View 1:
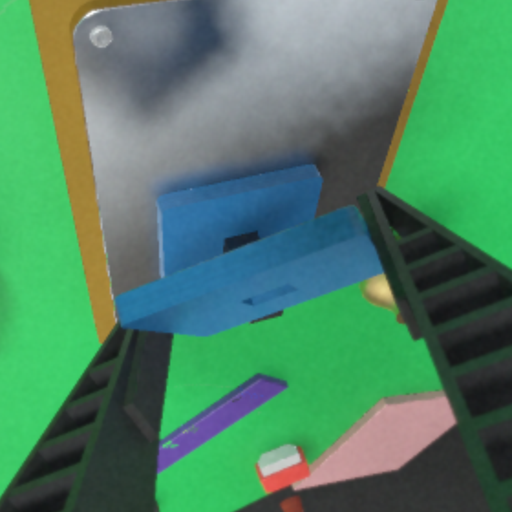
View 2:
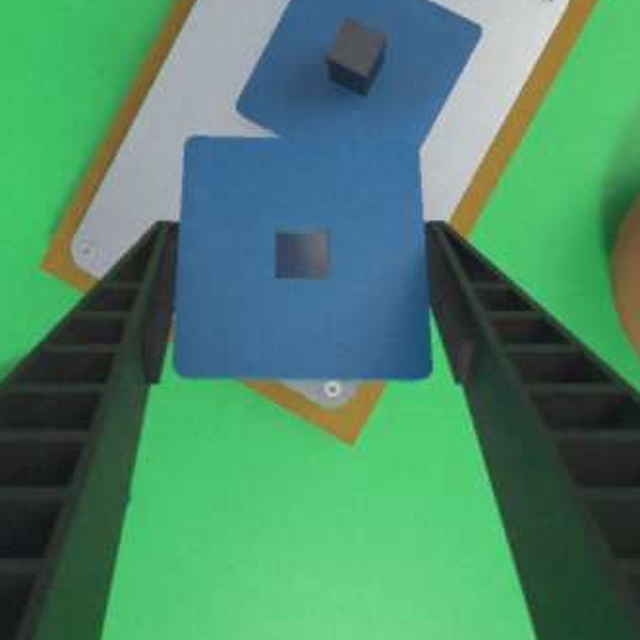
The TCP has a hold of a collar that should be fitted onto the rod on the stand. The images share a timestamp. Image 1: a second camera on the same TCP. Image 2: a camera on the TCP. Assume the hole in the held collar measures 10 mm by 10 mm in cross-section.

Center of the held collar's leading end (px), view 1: (261, 270)
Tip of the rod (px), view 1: (267, 310)
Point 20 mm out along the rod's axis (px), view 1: (296, 375)
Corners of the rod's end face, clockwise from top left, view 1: (252, 305), (286, 296), (282, 315), (249, 324)
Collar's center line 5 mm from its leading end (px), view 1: (269, 294)
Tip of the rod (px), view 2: (356, 46)
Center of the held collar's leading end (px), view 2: (300, 259)
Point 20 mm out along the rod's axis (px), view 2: (355, 18)
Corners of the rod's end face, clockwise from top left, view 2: (346, 15), (387, 35), (365, 76), (325, 56)
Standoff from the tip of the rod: 16 mm
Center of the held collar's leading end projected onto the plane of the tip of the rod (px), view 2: (306, 255)
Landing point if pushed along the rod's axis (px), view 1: (236, 212)
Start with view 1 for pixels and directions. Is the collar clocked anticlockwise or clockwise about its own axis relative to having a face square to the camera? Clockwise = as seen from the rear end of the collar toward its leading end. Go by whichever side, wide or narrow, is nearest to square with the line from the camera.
Anticlockwise
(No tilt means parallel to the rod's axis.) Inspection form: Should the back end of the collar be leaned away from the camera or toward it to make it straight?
The back end should be leaned 20° toward the camera.
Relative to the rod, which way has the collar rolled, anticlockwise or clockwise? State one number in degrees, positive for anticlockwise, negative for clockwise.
+28
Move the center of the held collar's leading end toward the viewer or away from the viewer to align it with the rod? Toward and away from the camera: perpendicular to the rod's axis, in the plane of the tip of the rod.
Away
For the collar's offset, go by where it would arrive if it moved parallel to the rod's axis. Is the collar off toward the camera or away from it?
toward
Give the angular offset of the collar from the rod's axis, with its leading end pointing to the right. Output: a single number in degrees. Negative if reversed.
+6
